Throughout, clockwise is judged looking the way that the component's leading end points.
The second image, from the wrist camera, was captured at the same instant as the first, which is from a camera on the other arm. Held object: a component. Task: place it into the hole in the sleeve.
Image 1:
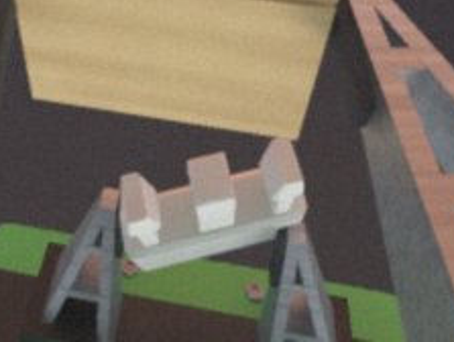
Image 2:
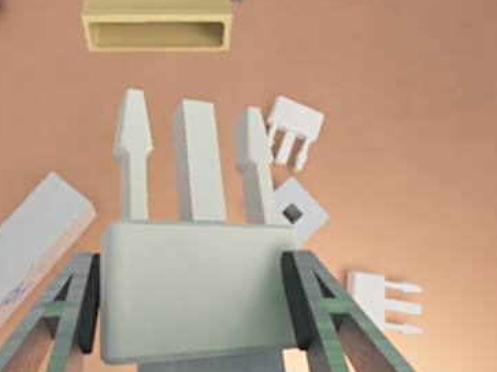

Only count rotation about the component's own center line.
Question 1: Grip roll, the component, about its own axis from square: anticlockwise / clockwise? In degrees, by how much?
20° clockwise
